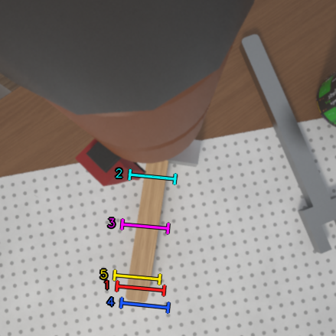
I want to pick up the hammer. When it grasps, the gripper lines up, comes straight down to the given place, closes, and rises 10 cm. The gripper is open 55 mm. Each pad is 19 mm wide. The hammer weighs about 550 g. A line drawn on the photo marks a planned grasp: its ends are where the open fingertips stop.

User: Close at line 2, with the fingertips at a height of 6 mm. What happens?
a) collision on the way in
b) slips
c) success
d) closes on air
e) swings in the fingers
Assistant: c
